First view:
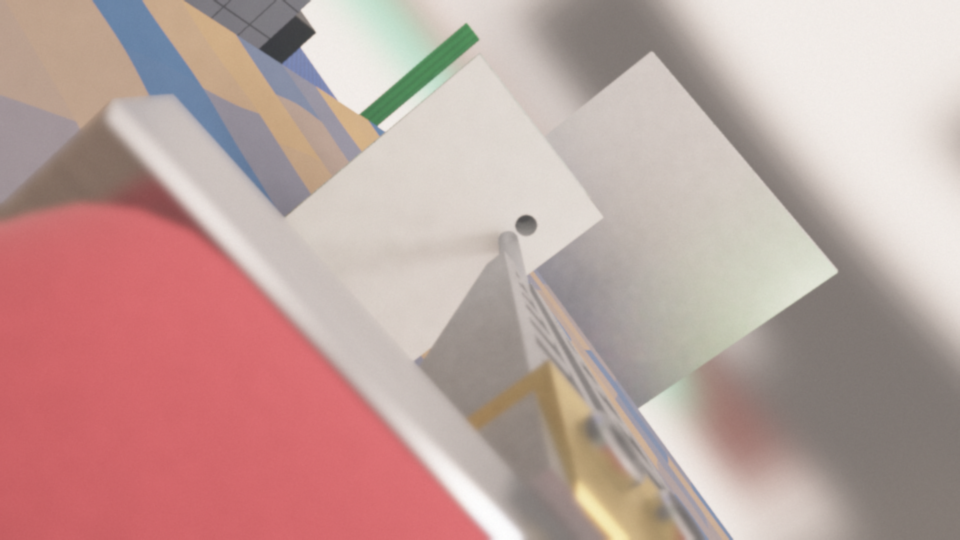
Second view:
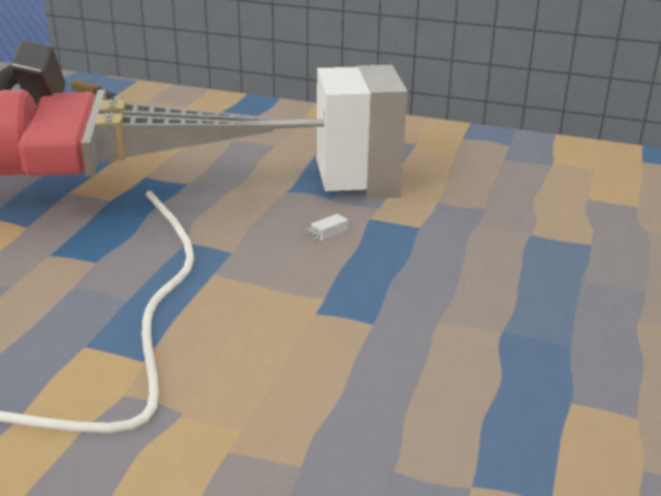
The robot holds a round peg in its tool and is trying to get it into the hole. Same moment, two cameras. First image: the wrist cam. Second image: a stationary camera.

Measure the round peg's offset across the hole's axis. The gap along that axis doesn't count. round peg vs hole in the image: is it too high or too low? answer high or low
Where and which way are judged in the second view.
low
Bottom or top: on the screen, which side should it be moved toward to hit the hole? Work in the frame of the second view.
top
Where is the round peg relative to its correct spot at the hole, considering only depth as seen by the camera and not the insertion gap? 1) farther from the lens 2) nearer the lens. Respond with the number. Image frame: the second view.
1
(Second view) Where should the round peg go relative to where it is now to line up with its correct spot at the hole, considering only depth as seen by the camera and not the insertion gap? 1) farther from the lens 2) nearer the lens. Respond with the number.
2
